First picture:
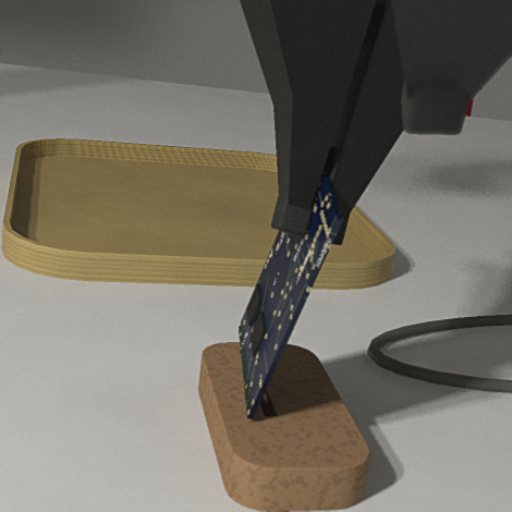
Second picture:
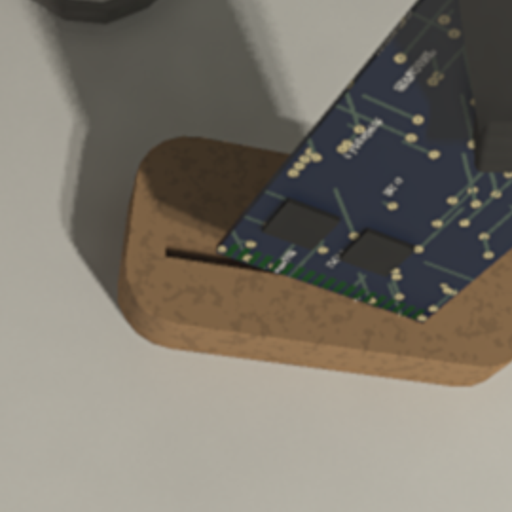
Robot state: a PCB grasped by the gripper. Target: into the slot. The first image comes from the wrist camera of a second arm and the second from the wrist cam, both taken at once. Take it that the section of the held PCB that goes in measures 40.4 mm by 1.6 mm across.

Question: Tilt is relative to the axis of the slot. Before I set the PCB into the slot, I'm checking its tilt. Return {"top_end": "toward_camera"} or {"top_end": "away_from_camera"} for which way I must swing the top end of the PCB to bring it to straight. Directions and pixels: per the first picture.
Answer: {"top_end": "away_from_camera"}
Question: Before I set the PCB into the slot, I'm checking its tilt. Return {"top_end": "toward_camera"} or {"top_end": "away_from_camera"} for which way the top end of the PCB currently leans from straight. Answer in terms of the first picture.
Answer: {"top_end": "toward_camera"}
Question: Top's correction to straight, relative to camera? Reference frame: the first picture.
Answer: 11° away from the camera.
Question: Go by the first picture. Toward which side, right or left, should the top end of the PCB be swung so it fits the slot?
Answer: left
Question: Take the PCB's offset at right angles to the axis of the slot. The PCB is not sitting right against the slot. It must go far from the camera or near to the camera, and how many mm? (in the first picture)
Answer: Far from the camera, by 6.6 mm.
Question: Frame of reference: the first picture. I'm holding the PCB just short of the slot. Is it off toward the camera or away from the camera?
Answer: It's off toward the camera.
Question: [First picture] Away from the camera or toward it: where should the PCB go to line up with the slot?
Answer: Away from it
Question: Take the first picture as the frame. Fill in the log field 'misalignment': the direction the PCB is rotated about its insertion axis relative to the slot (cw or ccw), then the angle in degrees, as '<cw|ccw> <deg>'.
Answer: cw 3
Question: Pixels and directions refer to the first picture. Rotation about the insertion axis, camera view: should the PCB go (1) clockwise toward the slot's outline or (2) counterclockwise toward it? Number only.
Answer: 2
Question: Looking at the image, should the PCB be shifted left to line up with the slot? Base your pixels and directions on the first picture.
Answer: No
